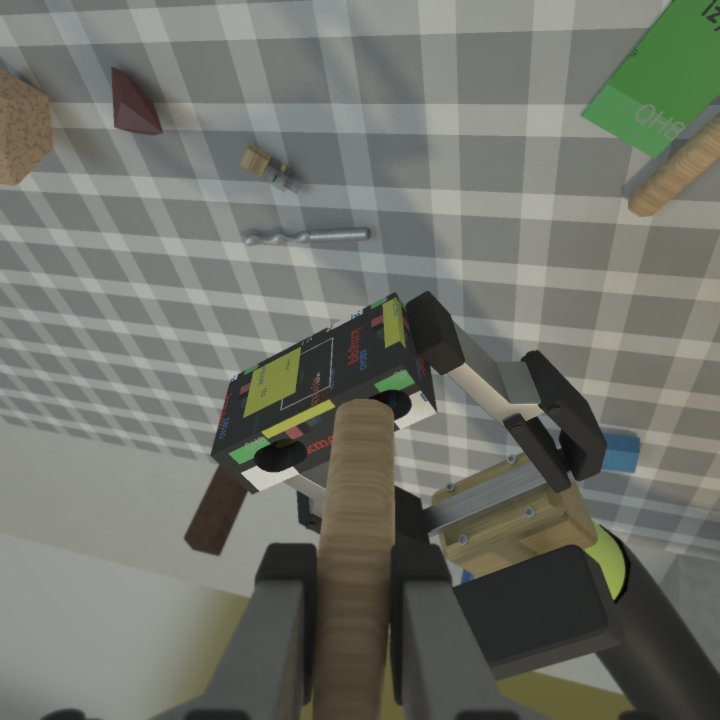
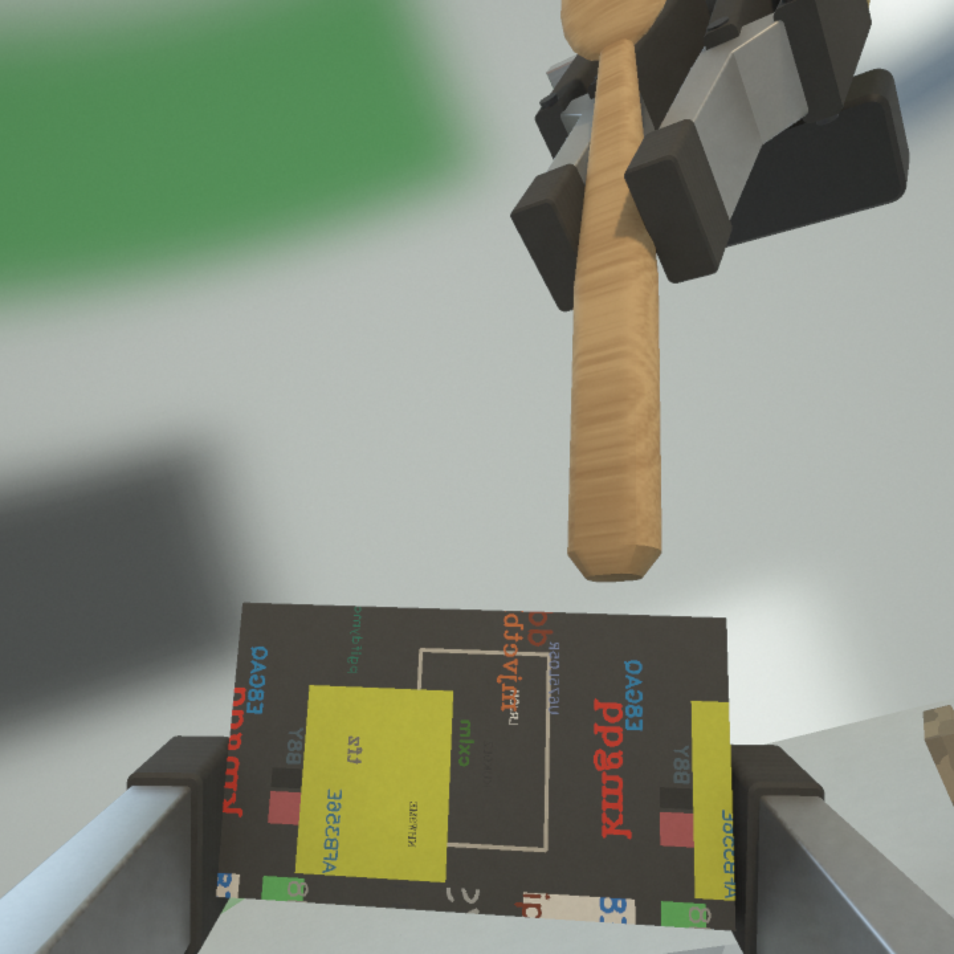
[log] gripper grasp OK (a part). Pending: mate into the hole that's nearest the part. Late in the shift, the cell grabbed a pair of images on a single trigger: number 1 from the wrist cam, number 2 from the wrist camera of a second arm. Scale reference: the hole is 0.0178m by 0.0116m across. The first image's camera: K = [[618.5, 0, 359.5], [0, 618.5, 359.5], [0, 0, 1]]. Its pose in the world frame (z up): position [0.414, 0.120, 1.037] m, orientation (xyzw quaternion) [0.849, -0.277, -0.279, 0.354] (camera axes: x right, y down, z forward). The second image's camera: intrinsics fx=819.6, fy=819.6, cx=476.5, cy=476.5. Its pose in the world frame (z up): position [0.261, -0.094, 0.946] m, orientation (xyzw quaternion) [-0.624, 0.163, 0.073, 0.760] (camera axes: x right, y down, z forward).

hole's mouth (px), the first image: [382, 409]
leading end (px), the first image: [365, 407]
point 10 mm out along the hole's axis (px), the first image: [383, 433]
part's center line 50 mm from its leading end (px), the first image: [356, 548]
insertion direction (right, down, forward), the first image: [0.00, -0.60, 0.80]
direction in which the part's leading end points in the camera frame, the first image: [0.04, -0.51, 0.86]
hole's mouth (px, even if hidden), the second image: [624, 617]
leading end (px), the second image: [613, 578]
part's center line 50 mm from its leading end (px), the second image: [615, 303]
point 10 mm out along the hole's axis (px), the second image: [624, 551]
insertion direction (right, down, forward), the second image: [-0.04, 0.98, -0.21]
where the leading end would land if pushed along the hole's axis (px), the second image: [613, 620]
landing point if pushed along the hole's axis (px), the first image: [365, 392]
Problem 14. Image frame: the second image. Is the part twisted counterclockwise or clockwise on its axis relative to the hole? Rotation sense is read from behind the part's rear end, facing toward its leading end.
clockwise
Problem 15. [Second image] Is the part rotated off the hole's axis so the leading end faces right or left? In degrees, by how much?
0°
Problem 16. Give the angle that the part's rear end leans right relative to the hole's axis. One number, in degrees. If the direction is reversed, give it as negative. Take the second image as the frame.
0
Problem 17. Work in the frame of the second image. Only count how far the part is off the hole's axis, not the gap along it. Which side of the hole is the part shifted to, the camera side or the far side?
The far side, 8.0 mm.
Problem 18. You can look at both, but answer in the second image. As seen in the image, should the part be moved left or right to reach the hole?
Right
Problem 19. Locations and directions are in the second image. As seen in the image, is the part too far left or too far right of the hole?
Too far left
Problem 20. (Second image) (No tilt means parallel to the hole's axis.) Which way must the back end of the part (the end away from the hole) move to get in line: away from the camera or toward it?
Toward it
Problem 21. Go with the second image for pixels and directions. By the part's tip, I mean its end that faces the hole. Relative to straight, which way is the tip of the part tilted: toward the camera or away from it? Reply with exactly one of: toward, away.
toward
